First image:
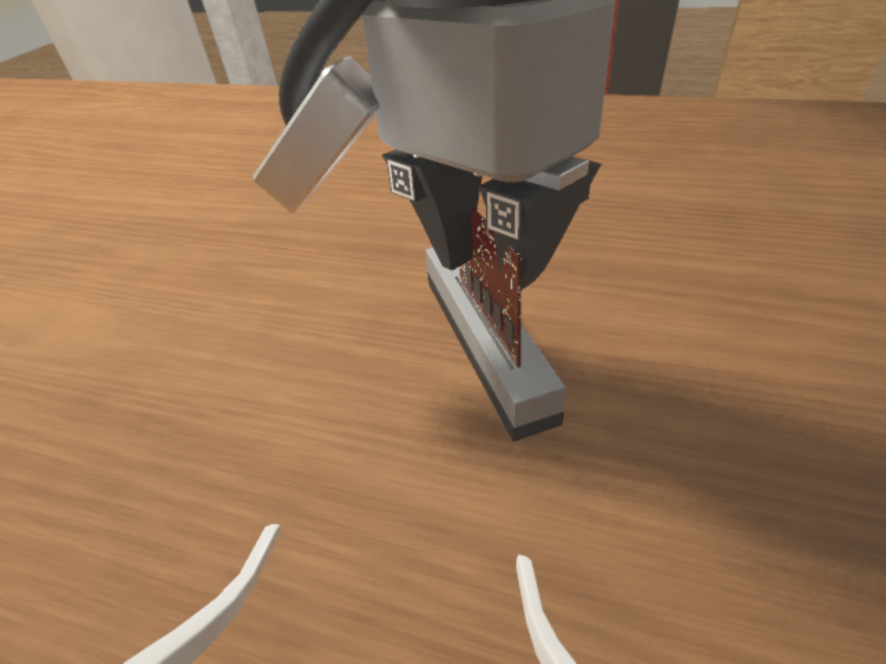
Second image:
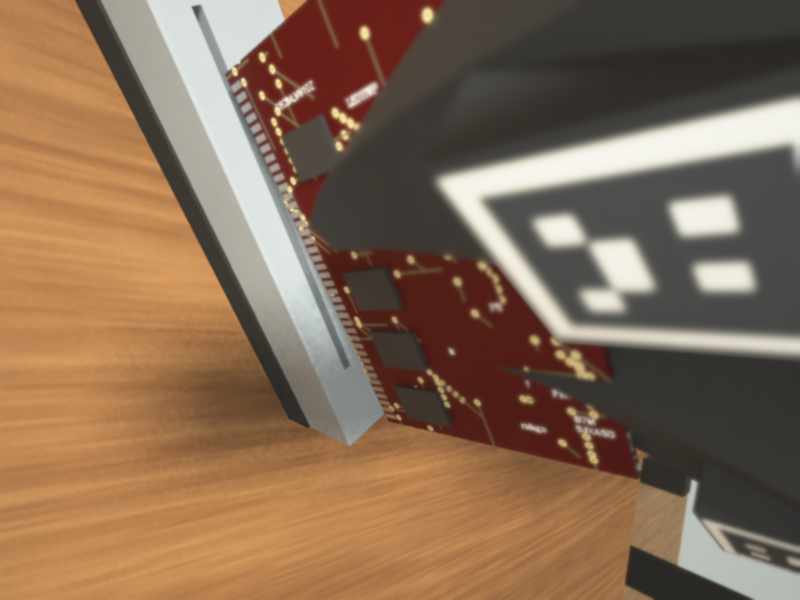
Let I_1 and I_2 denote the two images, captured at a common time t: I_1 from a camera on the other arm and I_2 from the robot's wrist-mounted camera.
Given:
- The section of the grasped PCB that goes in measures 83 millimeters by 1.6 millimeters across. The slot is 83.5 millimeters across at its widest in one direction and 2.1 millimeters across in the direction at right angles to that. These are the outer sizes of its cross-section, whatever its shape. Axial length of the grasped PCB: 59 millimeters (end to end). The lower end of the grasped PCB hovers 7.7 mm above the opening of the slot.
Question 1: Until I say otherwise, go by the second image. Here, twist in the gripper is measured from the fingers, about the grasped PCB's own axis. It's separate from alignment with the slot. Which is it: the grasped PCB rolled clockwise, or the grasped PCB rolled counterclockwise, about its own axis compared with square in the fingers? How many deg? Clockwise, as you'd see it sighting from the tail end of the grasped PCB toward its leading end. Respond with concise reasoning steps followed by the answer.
Across its leading end, its midline runs from (232, 84) to (387, 413)
Square in the fingers, that would run from (155, 133) to (425, 356)
So it's rolled about 28° clockwise
Final answer: Clockwise, 28°
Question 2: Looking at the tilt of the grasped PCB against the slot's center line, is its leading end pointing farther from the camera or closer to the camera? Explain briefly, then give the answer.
Leading end at (319, 268)
30 mm back along its center line: (415, 254)
If it were straight, that would be at (419, 277)
The difference has a component of 3.7 px closer to the camera
At about 3.91 px/mm, that's 3.7 / 3.91 = 0.9 mm
Its tail end leans asin(0.9 / 30) = 2° that way, so its leading end points farther from the camera
Final answer: Farther
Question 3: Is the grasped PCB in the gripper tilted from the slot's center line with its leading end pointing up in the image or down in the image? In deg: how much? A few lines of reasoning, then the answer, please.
Leading end at (319, 268)
30 mm back along its center line: (415, 254)
If it were straight, that would be at (419, 277)
The difference has a component of 23.0 px up in the image
At about 5.74 px/mm, that's 23.0 / 5.74 = 4.0 mm
Its tail end leans asin(4.0 / 30) = 8° that way, so its leading end points down in the image
Final answer: Down, 8°
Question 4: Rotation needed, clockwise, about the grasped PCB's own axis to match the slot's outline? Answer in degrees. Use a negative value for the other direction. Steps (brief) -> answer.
Across its leading end, its midline runs from (232, 84) to (387, 413)
Matched to the slot, that would run from (228, 85) to (389, 411)
So it's rolled about 1° clockwise
Final answer: -1
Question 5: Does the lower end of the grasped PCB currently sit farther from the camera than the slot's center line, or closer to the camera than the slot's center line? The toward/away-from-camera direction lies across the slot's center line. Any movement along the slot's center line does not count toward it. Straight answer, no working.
Farther
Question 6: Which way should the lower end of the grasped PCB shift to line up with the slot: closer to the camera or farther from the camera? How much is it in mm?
Closer, 4.0 mm
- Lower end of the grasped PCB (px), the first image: (487, 321)
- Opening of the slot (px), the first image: (481, 318)
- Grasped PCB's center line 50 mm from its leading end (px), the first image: (483, 236)
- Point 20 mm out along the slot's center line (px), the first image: (481, 290)
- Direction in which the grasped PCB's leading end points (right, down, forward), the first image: [0.08, 0.81, 0.58]
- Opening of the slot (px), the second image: (284, 216)
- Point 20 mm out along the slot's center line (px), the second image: (340, 214)
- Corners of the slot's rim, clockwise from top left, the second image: (194, 15), (204, 13), (348, 360), (342, 365)
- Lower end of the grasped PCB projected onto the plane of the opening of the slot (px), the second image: (299, 266)
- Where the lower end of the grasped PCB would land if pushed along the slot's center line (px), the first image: (487, 332)
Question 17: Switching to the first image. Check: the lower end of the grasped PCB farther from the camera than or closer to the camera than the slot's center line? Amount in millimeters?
Closer, 11.3 mm
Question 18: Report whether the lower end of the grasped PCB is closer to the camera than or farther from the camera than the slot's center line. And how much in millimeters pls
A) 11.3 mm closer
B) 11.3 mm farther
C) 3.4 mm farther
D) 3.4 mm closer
A
